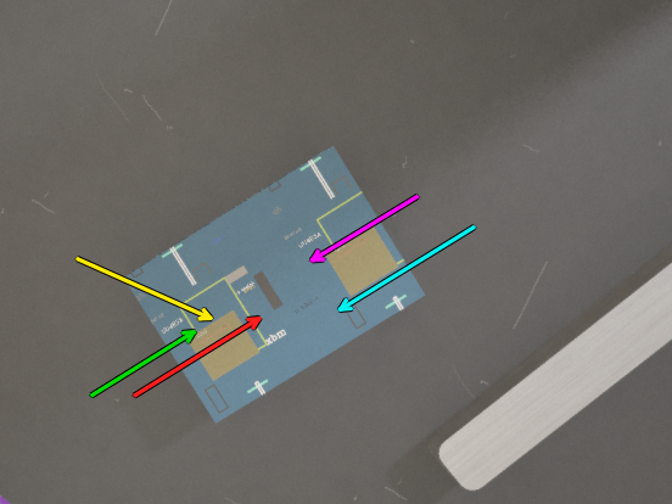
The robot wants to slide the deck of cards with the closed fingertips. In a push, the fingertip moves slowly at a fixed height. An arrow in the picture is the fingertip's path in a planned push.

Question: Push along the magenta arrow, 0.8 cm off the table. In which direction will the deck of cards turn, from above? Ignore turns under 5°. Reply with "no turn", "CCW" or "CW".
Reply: no turn

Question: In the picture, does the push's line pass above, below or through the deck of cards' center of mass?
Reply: Through it

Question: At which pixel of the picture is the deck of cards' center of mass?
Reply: [270, 284]

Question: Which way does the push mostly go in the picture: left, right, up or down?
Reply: left
